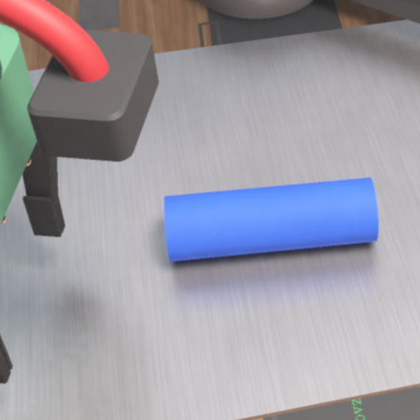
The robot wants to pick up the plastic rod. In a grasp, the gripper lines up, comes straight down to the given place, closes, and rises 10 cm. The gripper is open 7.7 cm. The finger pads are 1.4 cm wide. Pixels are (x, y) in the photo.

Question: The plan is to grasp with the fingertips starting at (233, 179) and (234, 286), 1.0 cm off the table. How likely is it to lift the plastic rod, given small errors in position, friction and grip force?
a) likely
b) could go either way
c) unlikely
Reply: a
